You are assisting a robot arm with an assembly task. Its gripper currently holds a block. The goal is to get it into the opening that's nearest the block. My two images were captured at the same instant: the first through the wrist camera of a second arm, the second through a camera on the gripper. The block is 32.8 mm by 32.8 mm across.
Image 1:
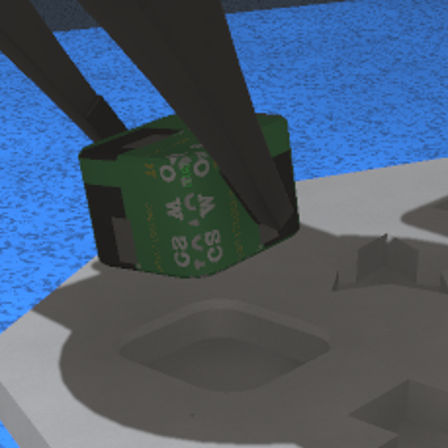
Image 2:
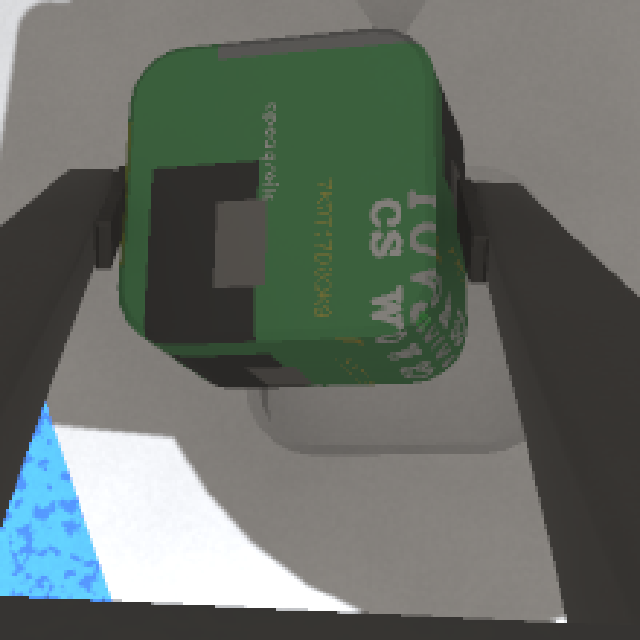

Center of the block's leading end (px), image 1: [199, 246]
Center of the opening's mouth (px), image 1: [224, 341]
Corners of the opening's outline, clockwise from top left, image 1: [103, 345], [217, 296], [344, 338], [232, 395]
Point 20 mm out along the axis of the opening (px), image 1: [224, 249]
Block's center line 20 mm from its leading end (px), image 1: [183, 148]
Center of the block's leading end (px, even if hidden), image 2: [325, 248]
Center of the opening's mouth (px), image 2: [397, 305]
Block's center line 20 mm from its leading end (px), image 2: [280, 190]
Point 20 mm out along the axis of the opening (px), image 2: [387, 248]
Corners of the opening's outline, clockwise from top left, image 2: [262, 184], [531, 173], [545, 440], [256, 443]
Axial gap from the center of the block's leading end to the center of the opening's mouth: 19 mm
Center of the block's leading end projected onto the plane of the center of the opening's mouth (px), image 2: [339, 301]
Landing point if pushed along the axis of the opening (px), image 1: [200, 331]

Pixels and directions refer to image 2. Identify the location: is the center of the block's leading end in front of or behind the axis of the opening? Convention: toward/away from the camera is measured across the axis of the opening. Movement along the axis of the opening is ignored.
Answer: Behind

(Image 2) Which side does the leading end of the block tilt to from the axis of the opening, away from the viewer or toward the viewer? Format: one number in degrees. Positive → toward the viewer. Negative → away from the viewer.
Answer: -2

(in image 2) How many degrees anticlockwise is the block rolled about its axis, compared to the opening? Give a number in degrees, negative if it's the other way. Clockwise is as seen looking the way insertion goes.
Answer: -1

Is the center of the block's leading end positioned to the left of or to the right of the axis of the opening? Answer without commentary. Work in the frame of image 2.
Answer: Left

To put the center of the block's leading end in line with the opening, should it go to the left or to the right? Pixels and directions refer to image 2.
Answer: Right

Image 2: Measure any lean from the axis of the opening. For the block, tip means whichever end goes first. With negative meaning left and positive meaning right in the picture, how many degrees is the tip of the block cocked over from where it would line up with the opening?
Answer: 8°
